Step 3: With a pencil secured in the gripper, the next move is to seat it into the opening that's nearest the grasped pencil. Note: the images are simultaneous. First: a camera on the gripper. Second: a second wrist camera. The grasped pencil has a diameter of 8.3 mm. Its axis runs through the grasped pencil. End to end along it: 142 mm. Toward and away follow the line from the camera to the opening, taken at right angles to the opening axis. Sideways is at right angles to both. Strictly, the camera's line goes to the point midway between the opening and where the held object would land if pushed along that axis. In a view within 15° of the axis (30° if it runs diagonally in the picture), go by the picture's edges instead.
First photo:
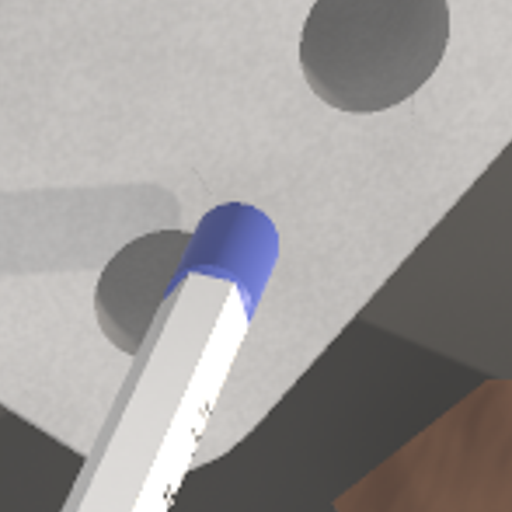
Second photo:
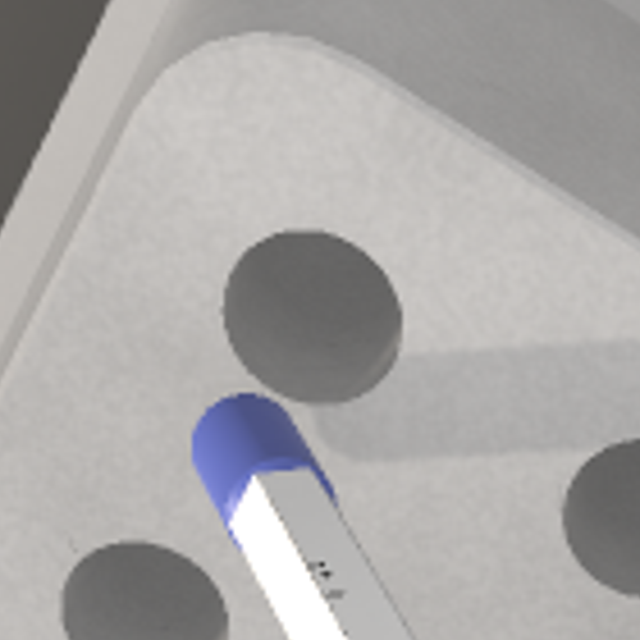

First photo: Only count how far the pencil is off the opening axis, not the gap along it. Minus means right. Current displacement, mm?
-8.2 mm
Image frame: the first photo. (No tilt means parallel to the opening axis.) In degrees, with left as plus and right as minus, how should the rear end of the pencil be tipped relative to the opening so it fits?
-19°
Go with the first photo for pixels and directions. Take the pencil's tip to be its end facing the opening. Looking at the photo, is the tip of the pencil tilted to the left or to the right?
To the right.
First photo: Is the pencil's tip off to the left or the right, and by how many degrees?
The right, 19°
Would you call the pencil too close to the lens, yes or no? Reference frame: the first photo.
Yes
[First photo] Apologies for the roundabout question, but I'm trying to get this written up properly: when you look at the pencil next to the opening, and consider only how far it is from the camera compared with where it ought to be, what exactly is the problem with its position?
It's too close to the camera
